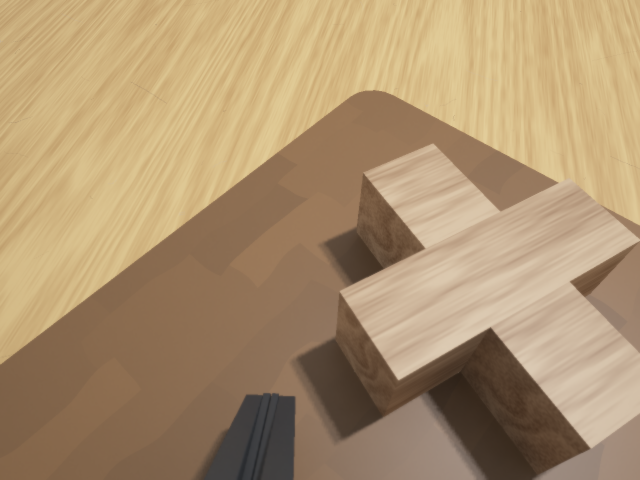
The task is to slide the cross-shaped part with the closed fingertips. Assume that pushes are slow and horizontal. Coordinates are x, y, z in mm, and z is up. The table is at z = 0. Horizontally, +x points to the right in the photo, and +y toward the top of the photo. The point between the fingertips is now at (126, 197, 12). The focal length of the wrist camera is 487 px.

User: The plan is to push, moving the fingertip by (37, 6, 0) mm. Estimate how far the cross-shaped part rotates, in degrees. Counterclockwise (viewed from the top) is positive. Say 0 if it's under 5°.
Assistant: 14

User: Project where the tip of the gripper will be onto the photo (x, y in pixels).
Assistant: (430, 384)

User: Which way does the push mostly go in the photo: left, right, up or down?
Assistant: right
